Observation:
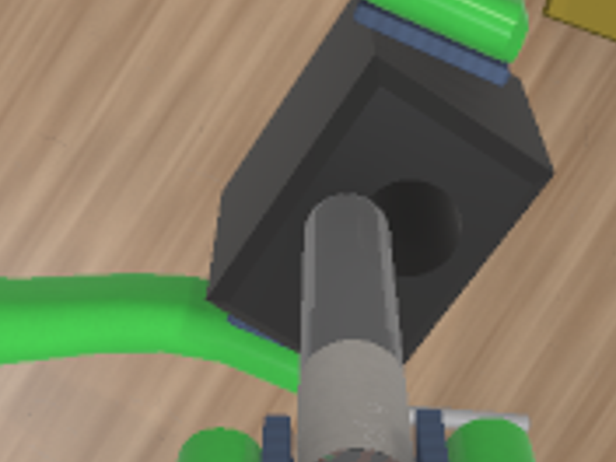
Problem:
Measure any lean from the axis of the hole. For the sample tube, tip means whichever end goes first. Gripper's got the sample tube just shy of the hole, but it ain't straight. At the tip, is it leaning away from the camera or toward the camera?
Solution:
Away
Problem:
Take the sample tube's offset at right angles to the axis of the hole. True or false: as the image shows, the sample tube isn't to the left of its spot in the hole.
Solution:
False
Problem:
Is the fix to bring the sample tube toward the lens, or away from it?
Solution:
Away from the lens, 1.6 mm.
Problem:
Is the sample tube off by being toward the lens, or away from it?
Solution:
Toward the lens, 1.6 mm.
